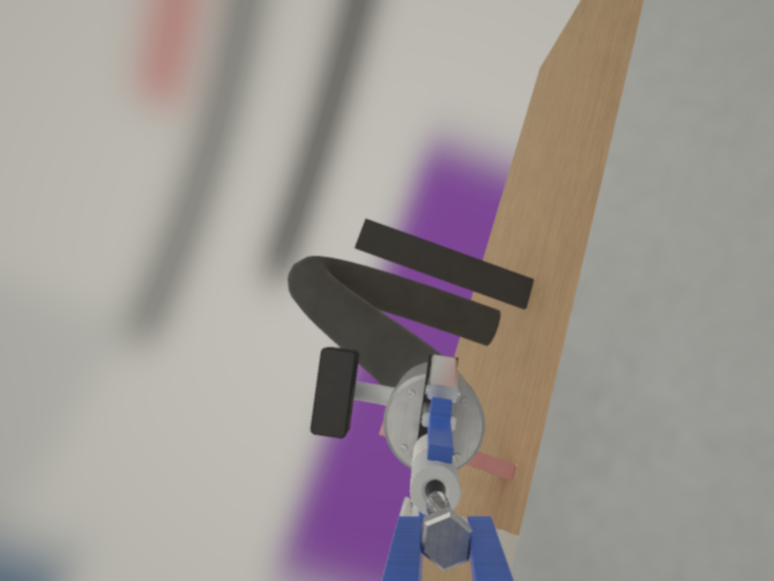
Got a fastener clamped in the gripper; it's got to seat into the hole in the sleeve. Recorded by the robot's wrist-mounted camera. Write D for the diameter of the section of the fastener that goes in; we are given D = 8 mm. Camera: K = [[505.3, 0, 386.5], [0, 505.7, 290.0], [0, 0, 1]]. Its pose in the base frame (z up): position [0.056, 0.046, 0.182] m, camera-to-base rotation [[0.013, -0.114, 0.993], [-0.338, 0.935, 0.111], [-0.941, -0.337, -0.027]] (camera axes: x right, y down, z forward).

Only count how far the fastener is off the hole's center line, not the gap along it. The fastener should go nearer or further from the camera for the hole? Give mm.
Further, 4.3 mm.
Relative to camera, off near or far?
Near
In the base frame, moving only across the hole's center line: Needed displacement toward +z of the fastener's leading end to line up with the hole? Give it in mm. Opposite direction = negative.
-1.3
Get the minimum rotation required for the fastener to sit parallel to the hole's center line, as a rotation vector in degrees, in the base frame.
[-1, -1, -8]
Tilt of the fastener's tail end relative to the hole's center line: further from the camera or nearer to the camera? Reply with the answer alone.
nearer
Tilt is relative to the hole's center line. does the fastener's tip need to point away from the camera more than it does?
no
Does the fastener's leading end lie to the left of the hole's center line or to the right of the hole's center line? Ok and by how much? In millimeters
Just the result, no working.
0.4 mm right
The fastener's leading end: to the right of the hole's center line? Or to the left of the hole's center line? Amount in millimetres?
0.4 mm right
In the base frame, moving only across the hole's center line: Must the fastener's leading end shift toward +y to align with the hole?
yes
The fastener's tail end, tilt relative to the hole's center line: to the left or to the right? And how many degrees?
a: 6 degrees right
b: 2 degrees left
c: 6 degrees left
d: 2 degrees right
d
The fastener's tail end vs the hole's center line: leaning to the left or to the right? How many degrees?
2 degrees right
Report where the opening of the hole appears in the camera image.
[435, 491]
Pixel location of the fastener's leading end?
[437, 502]
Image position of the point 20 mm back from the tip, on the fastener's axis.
[440, 515]
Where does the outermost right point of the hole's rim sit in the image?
[446, 491]
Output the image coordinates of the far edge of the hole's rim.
[436, 502]
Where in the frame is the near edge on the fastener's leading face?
[436, 491]
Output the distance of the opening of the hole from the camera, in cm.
22.0 cm
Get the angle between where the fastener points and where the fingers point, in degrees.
13
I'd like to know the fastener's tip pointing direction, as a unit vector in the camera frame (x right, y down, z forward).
[0.05, 0.21, 0.98]
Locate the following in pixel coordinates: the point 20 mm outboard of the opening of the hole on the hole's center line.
[436, 509]
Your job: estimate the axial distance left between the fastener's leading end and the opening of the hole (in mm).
26.1
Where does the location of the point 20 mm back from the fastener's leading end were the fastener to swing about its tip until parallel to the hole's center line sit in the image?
[438, 524]
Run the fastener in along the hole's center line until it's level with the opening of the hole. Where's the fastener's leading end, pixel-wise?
[435, 480]
